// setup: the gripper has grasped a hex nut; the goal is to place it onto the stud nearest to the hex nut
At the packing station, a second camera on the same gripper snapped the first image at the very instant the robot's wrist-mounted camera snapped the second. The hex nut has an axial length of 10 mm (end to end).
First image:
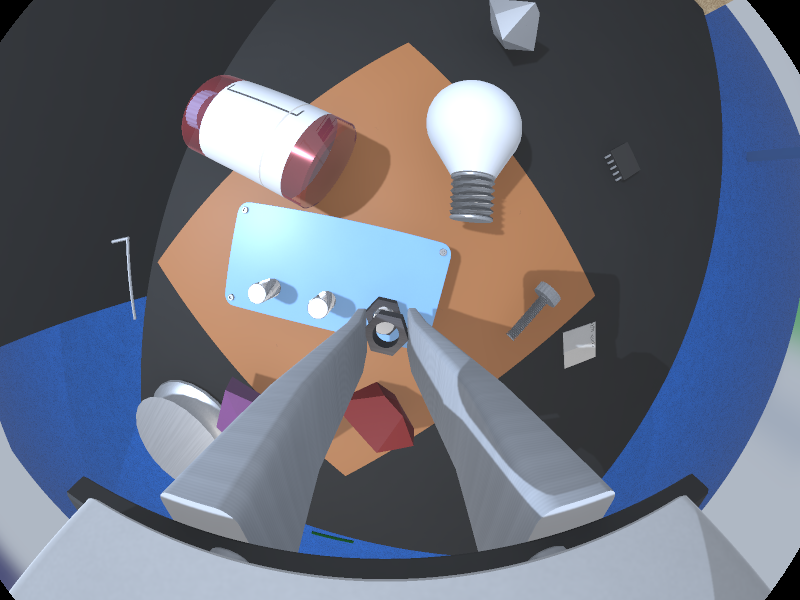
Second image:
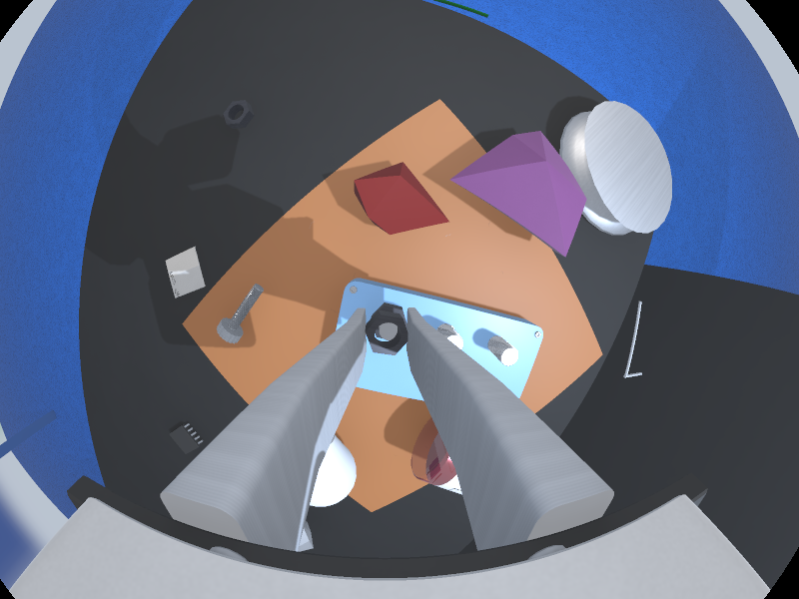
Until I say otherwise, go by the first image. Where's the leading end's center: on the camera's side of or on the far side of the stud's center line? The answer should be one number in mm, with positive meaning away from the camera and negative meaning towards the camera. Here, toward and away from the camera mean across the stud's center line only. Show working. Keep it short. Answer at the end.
The first image: leading end at (388, 329), stud at (383, 324)
The second image: leading end at (385, 329), stud at (389, 330)
Let g be the gap along the axis, d the offset away from the first image's camera, and s the offset to the right in the first image
s ≈ 2.4 mm
In the first image it looks 2.7 mm out along the axis: 0.26 g + 0.96 d - 0.03 s = 2.7
In the second image it looks -0.6 mm out along the axis: 0.28 g - 0.96 d - 0.05 s = -0.6
Solving: g = 4.2 mm, d = 1.7 mm
Final answer: +1.7
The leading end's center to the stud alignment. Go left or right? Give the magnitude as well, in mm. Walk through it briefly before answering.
Leading end at (388, 329), stud at (383, 324)
Gap along the axis ≈ 4.1 mm
Pushed straight on, it lands at (388, 327)
Its miss has a component of 4.7 px right
Scale that way ≈ 1.9 px/mm
Offset = 4.7 / 1.9 = 2.5 mm
Final answer: Left, 2.5 mm
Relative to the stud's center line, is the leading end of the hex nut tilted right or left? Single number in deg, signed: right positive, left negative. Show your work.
Leading end at (388, 329)
10 mm back along its center line: (385, 335)
If it were straight, that would be at (388, 335)
The difference has a component of 2.8 px left
At about 2.08 px/mm, that's 2.8 / 2.08 = 1.3 mm
Its tail end leans asin(1.3 / 10) = 7° that way, so its leading end points right
Final answer: +7
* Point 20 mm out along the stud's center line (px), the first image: (383, 335)
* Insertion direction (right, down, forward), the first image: [-0.01, -0.22, 0.98]
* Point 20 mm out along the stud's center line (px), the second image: (390, 342)
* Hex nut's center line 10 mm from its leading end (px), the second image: (387, 335)
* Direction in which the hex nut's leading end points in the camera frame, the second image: [-0.15, -0.22, 0.96]
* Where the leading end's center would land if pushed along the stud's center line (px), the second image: (385, 327)
